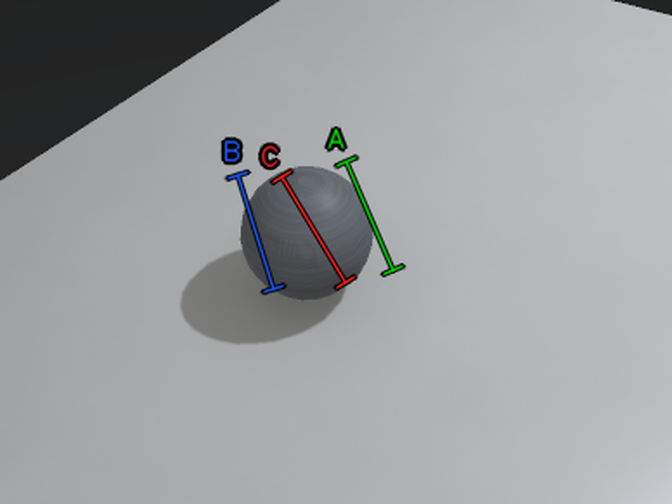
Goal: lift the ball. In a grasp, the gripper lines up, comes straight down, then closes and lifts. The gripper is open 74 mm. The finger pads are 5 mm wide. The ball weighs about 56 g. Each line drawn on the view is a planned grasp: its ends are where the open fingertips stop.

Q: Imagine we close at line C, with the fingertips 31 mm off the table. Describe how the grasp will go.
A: It's held firmly, and lifts cleanly.
